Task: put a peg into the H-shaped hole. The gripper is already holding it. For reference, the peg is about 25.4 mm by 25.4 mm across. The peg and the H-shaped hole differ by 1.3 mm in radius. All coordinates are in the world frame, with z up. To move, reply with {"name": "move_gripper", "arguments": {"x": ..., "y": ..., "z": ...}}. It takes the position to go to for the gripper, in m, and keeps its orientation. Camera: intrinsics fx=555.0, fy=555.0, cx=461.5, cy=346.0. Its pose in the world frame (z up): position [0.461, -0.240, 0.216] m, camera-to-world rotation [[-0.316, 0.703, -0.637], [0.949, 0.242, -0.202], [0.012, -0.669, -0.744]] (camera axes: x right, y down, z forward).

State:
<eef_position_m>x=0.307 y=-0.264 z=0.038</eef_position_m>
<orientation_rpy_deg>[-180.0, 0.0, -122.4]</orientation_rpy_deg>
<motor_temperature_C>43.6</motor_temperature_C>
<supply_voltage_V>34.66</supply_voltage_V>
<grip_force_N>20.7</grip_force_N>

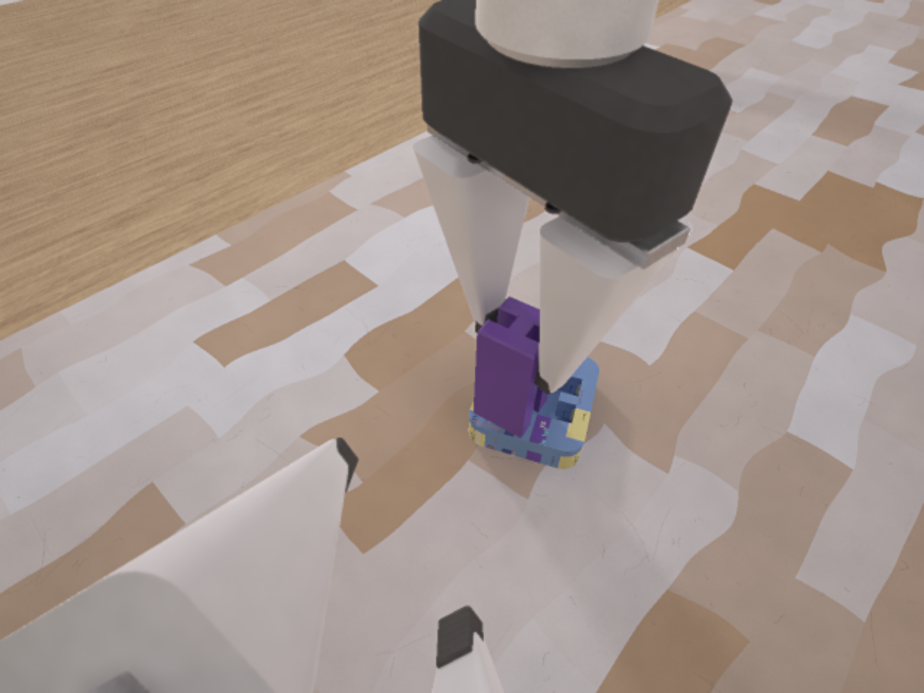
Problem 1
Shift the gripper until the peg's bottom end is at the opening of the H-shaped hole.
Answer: {"name": "move_gripper", "arguments": {"x": 0.291, "y": -0.249, "z": 0.035}}
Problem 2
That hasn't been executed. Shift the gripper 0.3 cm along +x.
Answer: {"name": "move_gripper", "arguments": {"x": 0.310, "y": -0.264, "z": 0.038}}
